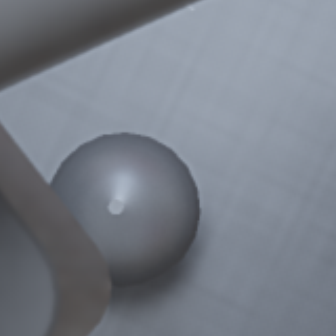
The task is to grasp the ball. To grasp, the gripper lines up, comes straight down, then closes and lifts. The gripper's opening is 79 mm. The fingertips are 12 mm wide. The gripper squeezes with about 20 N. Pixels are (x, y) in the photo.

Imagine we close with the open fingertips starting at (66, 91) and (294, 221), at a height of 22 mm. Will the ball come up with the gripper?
No
